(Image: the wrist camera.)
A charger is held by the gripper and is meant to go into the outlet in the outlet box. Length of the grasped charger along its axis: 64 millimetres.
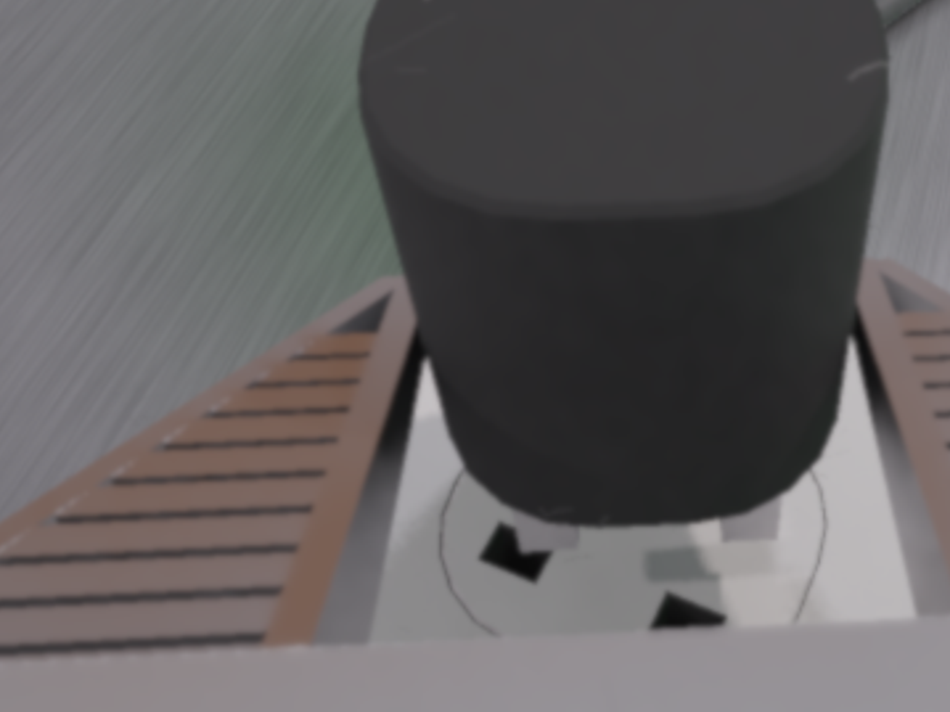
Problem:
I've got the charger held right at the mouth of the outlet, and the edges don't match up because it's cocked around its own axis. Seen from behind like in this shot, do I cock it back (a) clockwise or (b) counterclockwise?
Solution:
a
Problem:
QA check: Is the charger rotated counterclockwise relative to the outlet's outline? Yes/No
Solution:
Yes
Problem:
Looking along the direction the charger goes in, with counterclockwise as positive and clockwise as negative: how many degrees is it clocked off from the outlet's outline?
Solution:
26°
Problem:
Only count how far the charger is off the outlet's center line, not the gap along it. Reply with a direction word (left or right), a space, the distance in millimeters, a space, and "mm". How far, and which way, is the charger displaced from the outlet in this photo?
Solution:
right 1 mm
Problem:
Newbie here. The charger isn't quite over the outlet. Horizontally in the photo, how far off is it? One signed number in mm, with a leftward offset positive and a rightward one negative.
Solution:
-1 mm
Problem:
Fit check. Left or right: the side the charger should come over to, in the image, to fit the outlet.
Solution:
Left
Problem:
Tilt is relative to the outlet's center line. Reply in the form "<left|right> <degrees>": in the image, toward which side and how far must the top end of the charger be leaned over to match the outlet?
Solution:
right 2
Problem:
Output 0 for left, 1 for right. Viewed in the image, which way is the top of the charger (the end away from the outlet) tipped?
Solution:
0
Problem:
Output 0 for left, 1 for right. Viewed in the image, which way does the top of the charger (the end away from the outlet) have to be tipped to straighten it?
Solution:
1
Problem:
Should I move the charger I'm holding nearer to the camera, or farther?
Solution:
I should move it nearer.
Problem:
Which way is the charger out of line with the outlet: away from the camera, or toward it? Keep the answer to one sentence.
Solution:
It is out of line away from the camera.
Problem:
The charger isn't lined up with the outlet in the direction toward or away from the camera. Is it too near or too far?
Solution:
Too far
